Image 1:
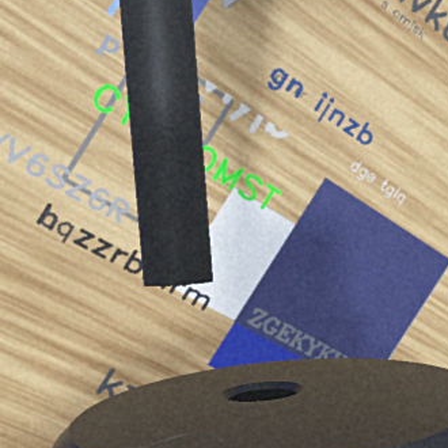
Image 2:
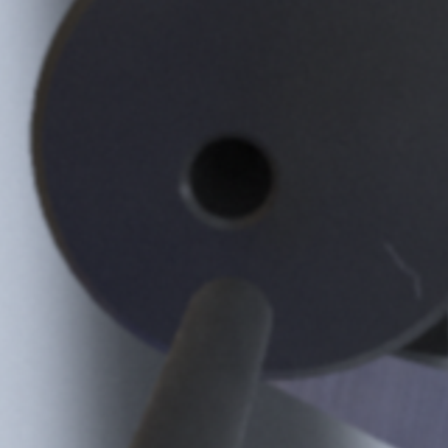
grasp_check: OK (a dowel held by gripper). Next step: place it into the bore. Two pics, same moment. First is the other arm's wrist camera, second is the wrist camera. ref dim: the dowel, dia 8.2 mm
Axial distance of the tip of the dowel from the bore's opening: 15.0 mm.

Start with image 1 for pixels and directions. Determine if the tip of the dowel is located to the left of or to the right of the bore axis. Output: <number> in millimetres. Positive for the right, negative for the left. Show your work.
Tip at [179, 283], bore at [262, 390]
Gap along the axis ≈ 15.0 mm
Pushed straight in, it lands at [187, 399]
Its miss has a component of 75.8 px to the left
Scale that way ≈ 8.05 px/mm
Offset = 75.8 / 8.05 = 9.4 mm
Answer: -9.4

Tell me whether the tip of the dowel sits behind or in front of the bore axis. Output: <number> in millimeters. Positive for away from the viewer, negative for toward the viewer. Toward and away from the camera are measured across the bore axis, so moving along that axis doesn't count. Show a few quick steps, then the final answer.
Image 1: tip at [179, 283], bore at [262, 390]
Image 2: tip at [229, 318], bore at [229, 180]
Let g be the gap along the axis, d the offset away from image 1's camera, and s the offset to the right in image 1
s ≈ -9.4 mm
In image 1 it looks 14.3 mm out along the axis: 0.97 g + 0.23 d + 0.01 s = 14.3
In image 2 it looks 5.1 mm across the axis (right is positive): -0.87 d - 0.49 s = 5.1
Solving: g = 15.0 mm, d = -0.6 mm
Answer: -0.6

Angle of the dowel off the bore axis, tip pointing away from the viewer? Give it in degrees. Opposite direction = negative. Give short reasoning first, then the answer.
If it were straight, the dowel would be seen about 86° from end-on
It's seen about 87° from end-on
Its rear end leans 87 - 86 = 1° away from the viewer, so its tip points toward the viewer
Answer: -1

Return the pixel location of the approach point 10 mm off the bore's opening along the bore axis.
[258, 316]

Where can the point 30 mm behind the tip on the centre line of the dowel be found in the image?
[159, 38]

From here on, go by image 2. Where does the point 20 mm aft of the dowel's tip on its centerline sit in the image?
[197, 414]

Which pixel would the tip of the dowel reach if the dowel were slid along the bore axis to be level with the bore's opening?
[245, 265]
